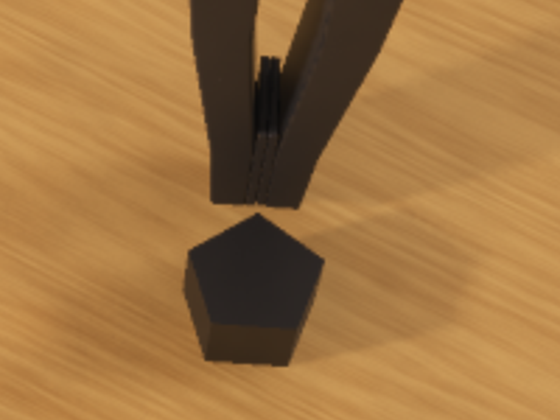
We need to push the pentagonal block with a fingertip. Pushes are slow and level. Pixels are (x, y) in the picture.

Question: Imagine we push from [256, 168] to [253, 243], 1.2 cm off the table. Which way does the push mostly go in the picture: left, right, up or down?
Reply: down

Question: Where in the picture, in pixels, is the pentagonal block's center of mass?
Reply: [252, 294]

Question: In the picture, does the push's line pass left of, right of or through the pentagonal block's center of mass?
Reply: Through it

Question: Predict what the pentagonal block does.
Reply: It slides along with almost no turn.
